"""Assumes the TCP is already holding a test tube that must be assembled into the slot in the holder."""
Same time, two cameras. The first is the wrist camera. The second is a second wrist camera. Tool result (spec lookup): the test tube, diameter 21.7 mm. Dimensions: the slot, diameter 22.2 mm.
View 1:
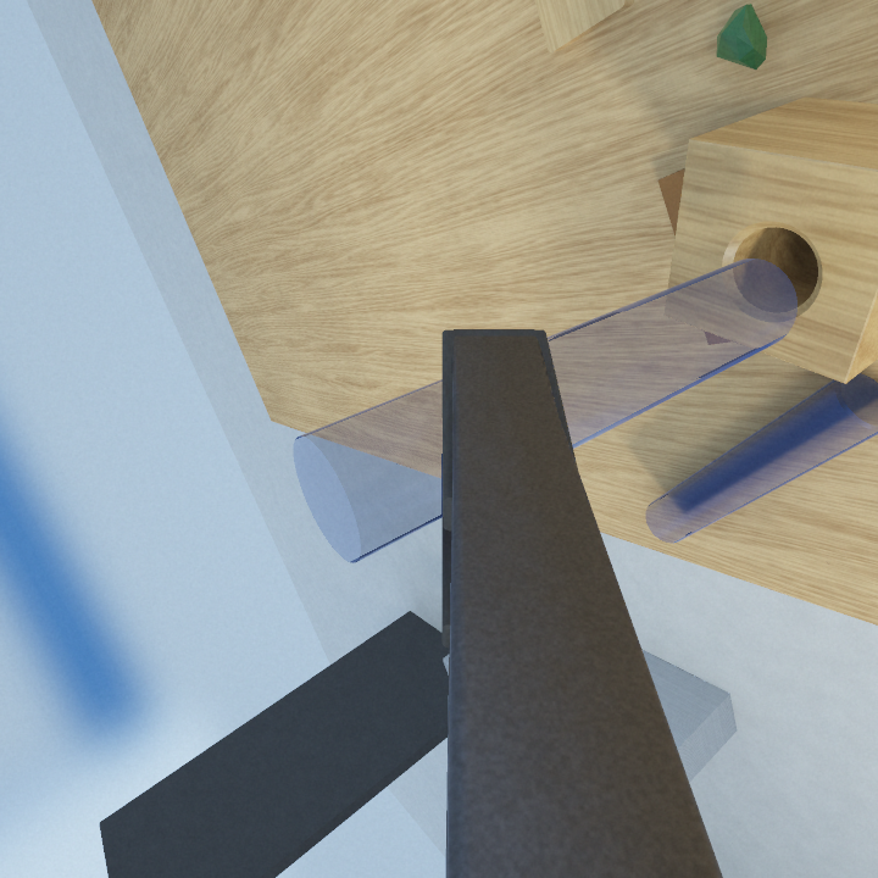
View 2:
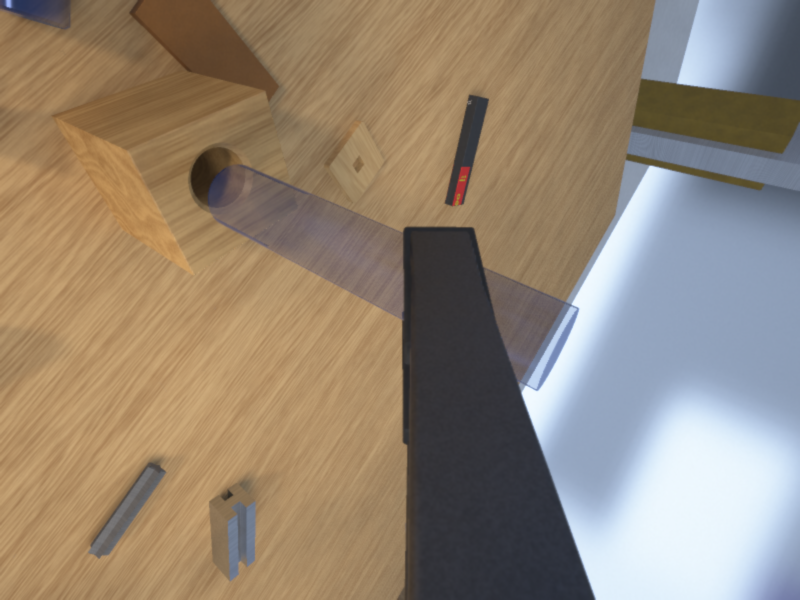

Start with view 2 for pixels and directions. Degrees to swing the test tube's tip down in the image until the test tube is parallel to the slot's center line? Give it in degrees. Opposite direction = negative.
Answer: 1
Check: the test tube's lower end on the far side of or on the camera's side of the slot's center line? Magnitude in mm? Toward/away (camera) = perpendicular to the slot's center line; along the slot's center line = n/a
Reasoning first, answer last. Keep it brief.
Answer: View 2: tip at (234, 195), slot at (222, 179)
View 1: tip at (754, 303), slot at (769, 273)
Let g be the gap along the axis, d the offset away from view 2's camera, and s the offset downward in view 2
s ≈ 3.3 mm
In view 2 it looks 5.1 mm out along the axis: 0.58 g + 0.81 d - 0.01 s = 5.1
In view 1 it looks 4.5 mm across the axis (down is positive): -1.0 d + 0.05 s = 4.5
Solving: g = 14.9 mm, d = -4.3 mm
So: Camera's side, 4.3 mm
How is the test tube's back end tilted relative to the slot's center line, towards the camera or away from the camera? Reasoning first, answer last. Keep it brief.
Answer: Tip at (234, 195)
50 mm back along its center line: (344, 248)
If it were straight, that would be at (339, 242)
The difference has a component of 7.6 px away from the camera
At about 2.18 px/mm, that's 7.6 / 2.18 = 3.5 mm
Its back end leans asin(3.5 / 50) = 4° that way, so its tip points towards the camera
So: Away
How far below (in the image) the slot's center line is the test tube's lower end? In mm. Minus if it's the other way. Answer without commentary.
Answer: 3.3
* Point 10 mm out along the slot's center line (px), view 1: (746, 286)
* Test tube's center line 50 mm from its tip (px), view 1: (611, 368)
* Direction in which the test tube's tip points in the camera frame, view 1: [0.81, -0.36, 0.46]
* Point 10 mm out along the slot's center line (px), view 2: (239, 186)
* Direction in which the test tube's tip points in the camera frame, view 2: [-0.81, -0.41, 0.42]
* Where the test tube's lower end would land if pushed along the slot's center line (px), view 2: (209, 183)
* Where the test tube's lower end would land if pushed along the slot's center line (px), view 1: (788, 282)
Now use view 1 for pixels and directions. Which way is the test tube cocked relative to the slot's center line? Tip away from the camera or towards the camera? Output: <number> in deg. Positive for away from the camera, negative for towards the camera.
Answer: 1
